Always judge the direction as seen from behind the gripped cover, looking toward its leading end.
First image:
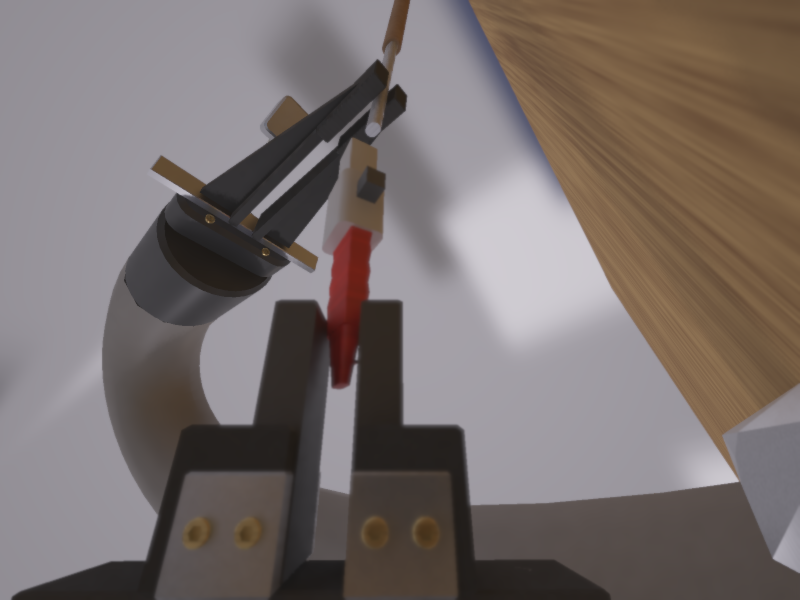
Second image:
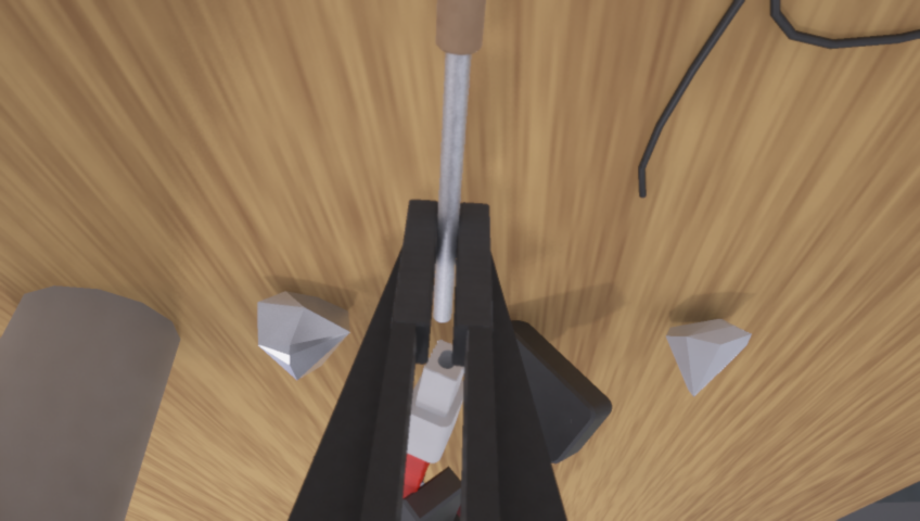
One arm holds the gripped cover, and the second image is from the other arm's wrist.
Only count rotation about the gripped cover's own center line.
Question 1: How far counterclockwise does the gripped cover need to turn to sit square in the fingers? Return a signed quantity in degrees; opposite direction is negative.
29

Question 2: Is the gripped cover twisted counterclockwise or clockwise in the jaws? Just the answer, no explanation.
Clockwise
